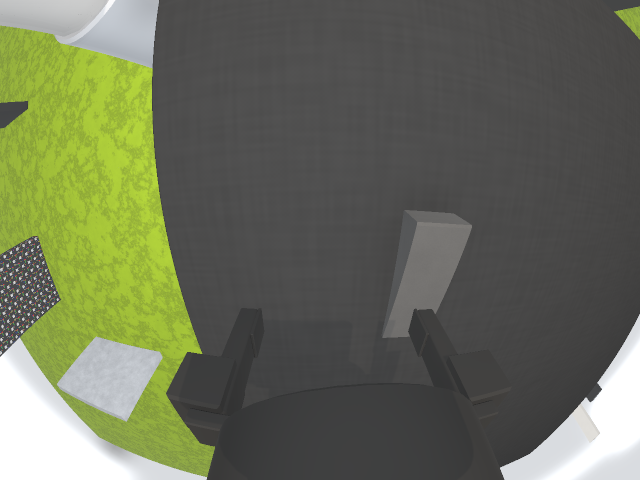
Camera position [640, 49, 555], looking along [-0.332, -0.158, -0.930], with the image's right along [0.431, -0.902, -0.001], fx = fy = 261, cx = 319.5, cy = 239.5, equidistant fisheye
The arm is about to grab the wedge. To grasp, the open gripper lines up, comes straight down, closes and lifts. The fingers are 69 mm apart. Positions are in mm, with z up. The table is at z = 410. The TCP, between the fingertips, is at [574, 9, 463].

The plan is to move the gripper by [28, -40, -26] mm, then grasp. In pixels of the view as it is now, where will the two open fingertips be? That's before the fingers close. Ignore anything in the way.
[362, 277] and [473, 275]

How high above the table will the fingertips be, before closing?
26 mm

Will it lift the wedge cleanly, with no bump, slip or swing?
No

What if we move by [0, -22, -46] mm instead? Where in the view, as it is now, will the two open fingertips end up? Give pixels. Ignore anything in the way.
[309, 286] and [416, 286]

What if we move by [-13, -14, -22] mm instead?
[285, 320] and [405, 320]

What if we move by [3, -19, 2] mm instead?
[304, 332] and [445, 328]

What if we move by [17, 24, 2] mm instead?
[221, 273] and [389, 277]

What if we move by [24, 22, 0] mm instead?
[233, 258] and [402, 261]
